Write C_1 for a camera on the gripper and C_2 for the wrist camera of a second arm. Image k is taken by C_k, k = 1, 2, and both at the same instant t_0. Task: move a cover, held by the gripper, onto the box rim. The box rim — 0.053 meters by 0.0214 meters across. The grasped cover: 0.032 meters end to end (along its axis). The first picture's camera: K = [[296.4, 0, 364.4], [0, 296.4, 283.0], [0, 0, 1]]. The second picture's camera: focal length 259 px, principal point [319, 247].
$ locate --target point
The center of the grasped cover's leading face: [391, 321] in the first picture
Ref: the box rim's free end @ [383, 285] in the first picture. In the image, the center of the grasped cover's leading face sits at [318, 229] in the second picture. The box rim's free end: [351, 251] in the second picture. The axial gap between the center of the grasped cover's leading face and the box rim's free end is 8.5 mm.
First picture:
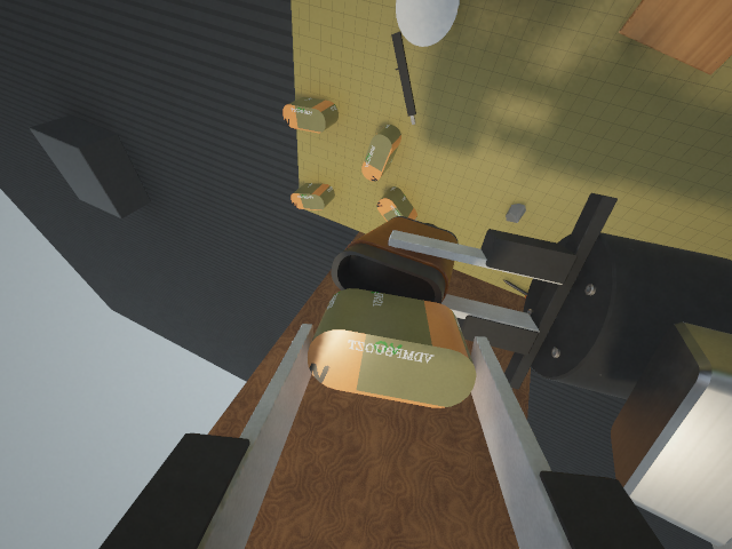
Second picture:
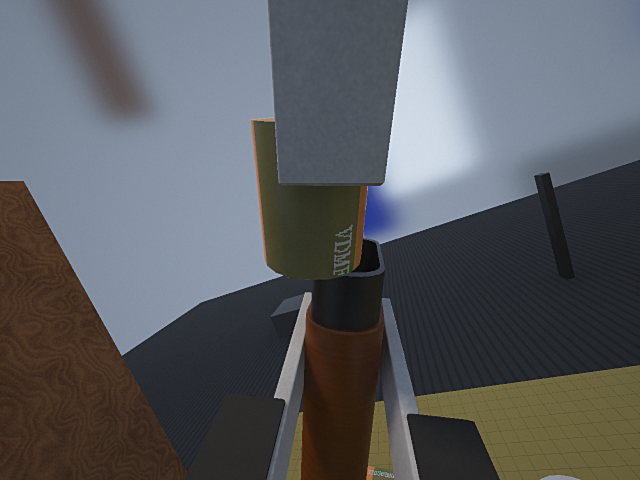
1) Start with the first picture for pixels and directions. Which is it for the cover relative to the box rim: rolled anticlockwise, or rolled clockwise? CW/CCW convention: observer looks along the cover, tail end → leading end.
anticlockwise
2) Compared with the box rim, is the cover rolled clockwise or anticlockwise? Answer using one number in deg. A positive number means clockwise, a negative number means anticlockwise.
-5.5
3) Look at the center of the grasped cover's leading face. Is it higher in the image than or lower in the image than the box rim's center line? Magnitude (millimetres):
12.7 mm lower
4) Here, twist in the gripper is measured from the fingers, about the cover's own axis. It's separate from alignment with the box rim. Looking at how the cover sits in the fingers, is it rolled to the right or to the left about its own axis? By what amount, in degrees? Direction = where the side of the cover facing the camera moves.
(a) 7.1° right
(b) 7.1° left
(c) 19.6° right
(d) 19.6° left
a
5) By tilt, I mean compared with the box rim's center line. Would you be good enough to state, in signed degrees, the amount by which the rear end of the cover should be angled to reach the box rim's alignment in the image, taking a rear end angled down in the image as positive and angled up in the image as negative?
-2.6°
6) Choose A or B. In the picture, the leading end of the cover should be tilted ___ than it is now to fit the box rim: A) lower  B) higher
A
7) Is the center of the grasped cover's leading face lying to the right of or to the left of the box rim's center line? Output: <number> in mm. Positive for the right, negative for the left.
+6.2
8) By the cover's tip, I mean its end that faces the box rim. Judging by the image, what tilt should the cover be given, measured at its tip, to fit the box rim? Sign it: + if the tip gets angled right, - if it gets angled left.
13.6°
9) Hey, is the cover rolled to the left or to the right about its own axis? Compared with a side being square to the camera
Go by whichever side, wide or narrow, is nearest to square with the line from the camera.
right
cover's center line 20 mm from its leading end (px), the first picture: [390, 348]
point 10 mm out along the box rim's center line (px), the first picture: [377, 293]
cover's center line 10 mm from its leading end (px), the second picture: [318, 200]
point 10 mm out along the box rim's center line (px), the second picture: [353, 223]
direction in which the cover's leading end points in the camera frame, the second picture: [-0.01, 0.88, 0.47]
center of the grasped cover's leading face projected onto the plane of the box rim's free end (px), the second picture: [317, 255]
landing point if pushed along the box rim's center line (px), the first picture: [396, 312]
